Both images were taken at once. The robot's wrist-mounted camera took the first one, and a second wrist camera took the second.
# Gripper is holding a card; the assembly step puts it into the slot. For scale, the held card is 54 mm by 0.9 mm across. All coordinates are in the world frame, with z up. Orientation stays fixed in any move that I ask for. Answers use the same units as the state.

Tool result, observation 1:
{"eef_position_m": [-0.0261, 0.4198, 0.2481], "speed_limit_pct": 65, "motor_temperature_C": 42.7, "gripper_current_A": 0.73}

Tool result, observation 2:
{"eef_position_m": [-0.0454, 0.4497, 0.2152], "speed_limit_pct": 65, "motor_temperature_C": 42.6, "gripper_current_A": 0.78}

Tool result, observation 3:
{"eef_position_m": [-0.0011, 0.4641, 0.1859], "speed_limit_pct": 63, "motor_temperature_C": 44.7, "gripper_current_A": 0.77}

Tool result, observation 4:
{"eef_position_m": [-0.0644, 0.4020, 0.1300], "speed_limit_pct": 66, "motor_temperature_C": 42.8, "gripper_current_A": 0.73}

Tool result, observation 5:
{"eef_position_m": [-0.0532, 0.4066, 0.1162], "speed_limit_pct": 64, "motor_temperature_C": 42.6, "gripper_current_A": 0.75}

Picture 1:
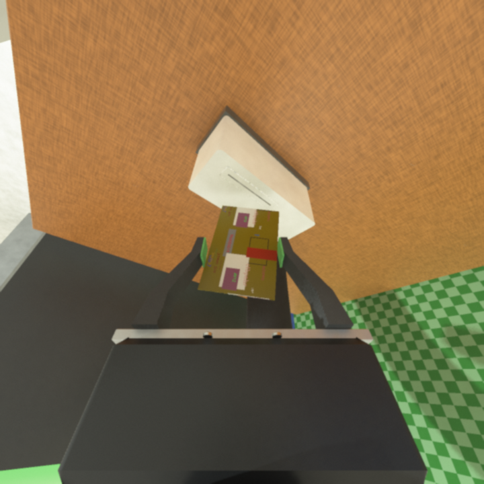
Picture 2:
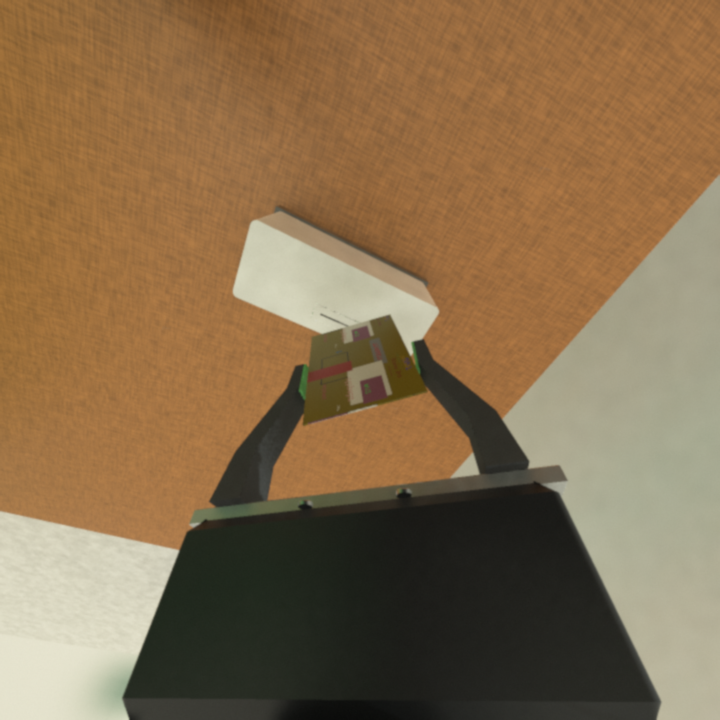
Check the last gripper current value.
0.75 A
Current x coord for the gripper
-0.0532 m
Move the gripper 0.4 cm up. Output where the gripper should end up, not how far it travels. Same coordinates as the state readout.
[-0.0532, 0.4066, 0.1202]
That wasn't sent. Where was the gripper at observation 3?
[-0.0011, 0.4641, 0.1859]
